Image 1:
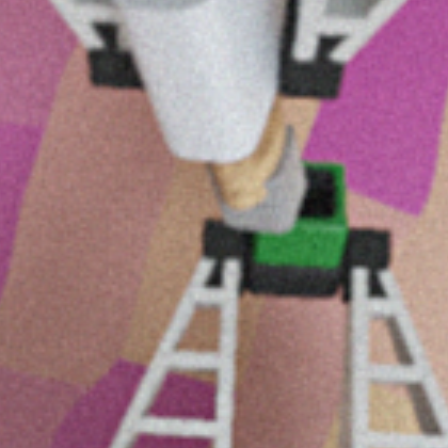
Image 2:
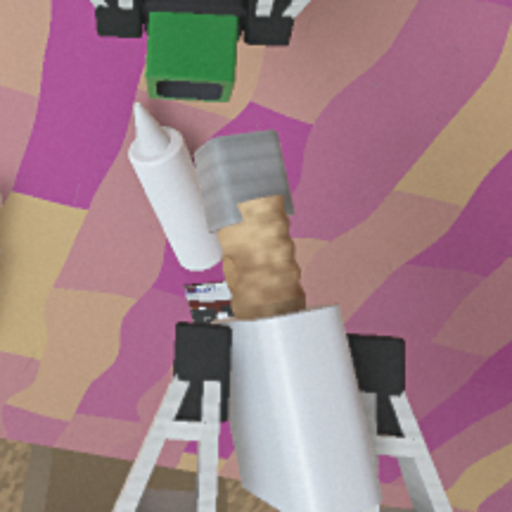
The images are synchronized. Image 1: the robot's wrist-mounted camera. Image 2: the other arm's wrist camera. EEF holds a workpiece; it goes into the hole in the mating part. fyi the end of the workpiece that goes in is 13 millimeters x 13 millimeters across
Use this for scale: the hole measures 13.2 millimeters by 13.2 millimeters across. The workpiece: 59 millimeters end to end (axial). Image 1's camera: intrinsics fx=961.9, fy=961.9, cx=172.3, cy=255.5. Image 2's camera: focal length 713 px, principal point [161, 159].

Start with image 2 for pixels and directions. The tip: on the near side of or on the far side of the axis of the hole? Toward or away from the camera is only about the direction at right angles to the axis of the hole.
Near side

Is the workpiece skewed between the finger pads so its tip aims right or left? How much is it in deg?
14° left

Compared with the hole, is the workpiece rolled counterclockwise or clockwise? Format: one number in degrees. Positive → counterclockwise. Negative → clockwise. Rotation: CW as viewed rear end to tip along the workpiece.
-15

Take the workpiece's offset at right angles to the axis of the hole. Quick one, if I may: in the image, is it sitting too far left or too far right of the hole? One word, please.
right

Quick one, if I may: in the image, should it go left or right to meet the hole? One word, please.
left

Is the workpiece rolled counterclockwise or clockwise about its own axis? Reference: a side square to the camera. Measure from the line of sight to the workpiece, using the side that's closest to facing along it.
Clockwise

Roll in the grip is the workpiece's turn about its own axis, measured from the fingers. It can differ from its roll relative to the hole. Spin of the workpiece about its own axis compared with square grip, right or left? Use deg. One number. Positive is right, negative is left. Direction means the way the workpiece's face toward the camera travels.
15

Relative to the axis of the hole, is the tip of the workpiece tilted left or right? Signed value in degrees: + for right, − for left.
-14

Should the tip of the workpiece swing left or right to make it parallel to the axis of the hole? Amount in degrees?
14° right

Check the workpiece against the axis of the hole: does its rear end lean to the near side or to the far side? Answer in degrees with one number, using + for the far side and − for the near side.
0
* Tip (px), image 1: [264, 202]
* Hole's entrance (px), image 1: [303, 192]
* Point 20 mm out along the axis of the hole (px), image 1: [316, 121]
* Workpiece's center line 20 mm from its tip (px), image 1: [244, 127]
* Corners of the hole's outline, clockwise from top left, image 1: [270, 164], [336, 168], [338, 220], [269, 216]
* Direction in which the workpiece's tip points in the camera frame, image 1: [0.24, 0.56, 0.79]
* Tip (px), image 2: [234, 141]
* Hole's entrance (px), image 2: [189, 90]
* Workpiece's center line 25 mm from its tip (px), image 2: [263, 283]
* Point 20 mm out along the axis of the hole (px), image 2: [183, 190]
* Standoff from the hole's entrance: 12.4 mm
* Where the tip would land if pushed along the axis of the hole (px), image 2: [237, 74]
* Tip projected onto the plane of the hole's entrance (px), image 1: [259, 243]
